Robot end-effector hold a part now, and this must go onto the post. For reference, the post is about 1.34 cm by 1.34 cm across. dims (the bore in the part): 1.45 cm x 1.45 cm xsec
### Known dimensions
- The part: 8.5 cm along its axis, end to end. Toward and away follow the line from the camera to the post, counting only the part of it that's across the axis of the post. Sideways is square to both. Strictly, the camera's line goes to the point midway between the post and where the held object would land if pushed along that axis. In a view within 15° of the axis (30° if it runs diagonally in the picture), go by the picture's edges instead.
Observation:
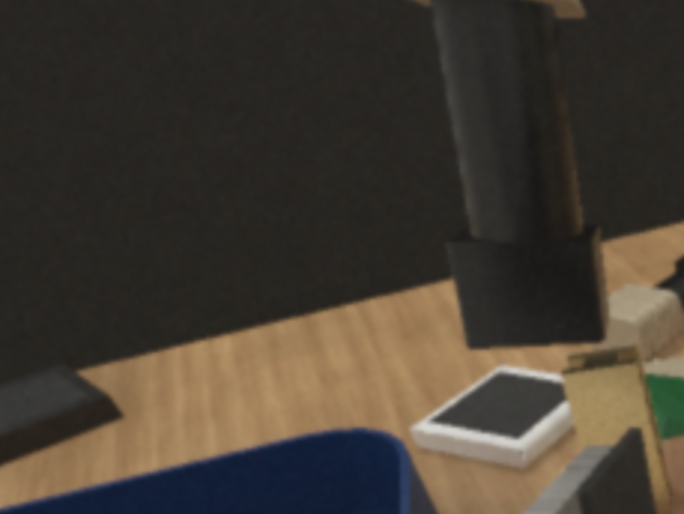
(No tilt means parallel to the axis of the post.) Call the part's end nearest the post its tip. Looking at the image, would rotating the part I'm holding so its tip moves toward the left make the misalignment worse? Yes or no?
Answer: Yes

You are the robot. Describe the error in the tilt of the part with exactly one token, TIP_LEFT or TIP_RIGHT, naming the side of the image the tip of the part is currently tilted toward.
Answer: TIP_LEFT

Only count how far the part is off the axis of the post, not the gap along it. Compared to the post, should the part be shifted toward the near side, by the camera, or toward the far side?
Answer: Toward the far side, 4.4 mm.

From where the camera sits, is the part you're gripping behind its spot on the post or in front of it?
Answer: In front

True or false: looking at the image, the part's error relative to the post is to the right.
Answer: False
